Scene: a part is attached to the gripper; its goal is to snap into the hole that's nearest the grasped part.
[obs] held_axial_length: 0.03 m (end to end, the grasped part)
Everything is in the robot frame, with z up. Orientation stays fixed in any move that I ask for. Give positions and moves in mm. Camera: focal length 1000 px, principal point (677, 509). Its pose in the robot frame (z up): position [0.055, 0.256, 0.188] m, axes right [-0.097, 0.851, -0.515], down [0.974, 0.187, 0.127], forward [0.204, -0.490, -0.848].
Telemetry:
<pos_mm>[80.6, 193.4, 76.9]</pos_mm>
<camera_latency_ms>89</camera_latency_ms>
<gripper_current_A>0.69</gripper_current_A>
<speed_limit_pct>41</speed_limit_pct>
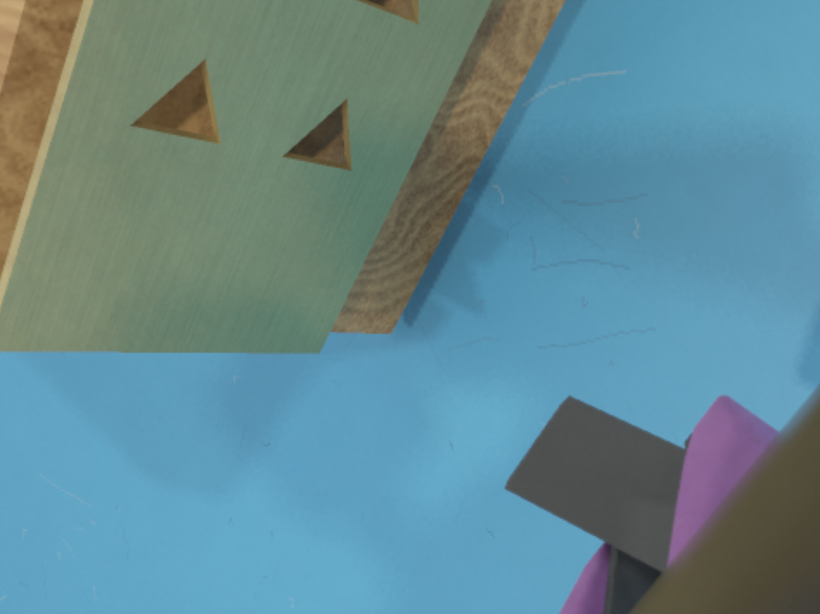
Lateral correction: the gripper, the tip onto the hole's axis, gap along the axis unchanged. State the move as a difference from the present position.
[3.4, -2.2, 1.2]

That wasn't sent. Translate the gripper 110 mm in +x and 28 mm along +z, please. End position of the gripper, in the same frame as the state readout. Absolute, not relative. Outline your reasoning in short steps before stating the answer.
Now at [80.6, 193.4, 76.9]
Move by [110.0, 0.0, 28.0]
x: 80.6 + 110.0 = 190.6
y: 193.4 + 0.0 = 193.4
z: 76.9 + 28.0 = 104.9
Final answer: [190.6, 193.4, 104.9]

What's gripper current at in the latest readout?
0.69 A
